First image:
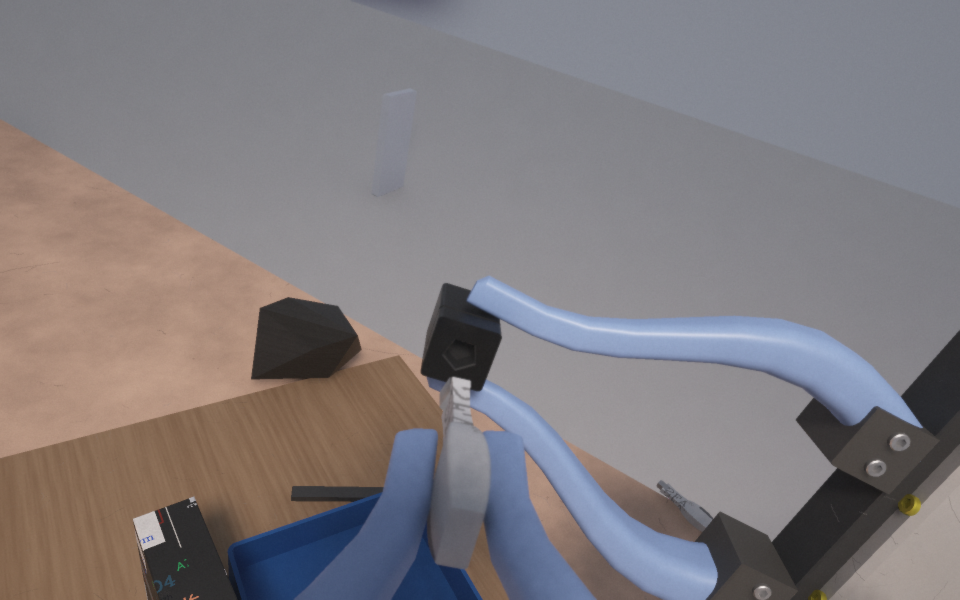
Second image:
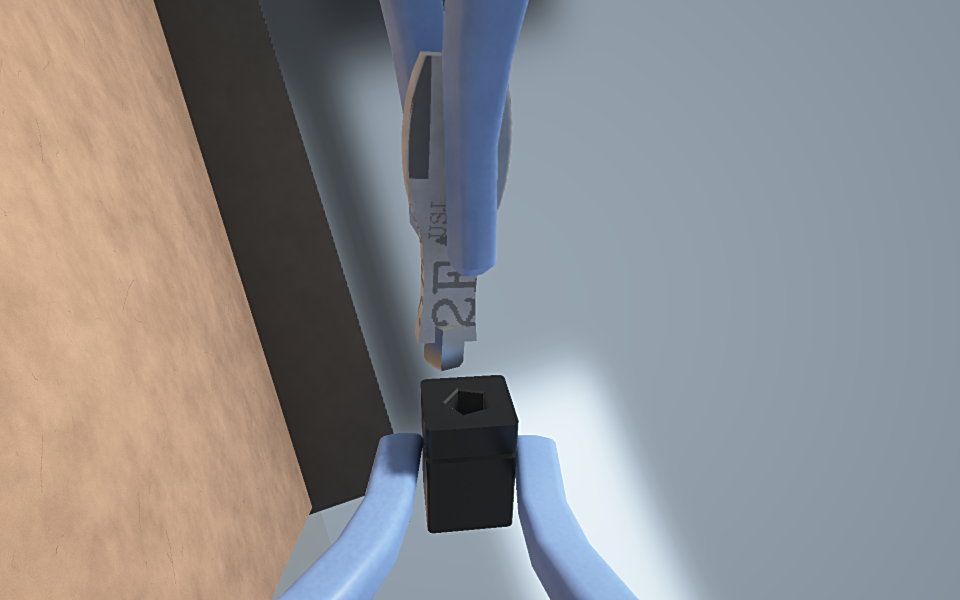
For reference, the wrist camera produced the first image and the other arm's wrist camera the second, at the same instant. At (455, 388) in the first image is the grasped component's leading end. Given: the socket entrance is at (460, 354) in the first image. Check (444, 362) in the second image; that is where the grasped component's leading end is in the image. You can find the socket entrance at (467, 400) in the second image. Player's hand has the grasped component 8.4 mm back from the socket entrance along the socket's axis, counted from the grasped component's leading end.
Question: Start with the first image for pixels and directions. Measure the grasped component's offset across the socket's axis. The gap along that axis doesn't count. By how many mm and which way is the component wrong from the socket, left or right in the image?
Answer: 0.8 mm left
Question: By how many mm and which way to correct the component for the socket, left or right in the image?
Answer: 0.8 mm right
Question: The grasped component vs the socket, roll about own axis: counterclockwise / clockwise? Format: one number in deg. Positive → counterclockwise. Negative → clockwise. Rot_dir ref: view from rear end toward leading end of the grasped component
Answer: +4
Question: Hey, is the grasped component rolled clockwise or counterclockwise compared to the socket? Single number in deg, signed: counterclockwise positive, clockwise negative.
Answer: +4
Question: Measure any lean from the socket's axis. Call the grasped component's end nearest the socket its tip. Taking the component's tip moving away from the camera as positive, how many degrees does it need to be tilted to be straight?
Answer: -2°
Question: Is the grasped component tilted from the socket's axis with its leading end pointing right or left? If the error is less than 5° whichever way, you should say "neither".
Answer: neither
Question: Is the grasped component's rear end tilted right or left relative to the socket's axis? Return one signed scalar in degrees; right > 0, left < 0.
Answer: +2
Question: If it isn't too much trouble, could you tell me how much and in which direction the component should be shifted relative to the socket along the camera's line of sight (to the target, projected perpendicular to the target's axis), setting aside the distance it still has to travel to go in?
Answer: 4.0 mm toward the camera
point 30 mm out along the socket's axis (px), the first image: (458, 426)
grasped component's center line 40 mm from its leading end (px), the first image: (458, 503)
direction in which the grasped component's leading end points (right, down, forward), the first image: [-0.03, -0.32, 0.95]
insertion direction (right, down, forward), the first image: [0.00, -0.36, 0.93]
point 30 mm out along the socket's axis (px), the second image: (470, 239)
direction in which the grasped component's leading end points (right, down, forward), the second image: [-0.07, 0.89, 0.46]
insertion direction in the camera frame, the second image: [-0.02, 0.90, 0.45]
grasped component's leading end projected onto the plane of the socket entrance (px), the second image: (444, 403)
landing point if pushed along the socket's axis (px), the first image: (456, 370)
